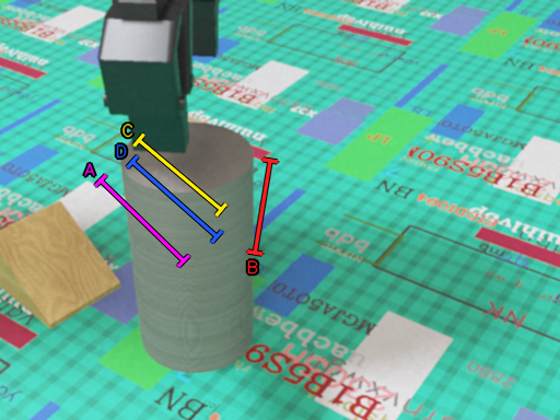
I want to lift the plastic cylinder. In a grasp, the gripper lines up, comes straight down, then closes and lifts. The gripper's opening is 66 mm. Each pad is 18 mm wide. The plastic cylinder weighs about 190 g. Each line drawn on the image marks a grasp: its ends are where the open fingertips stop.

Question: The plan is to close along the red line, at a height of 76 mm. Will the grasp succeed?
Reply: No.
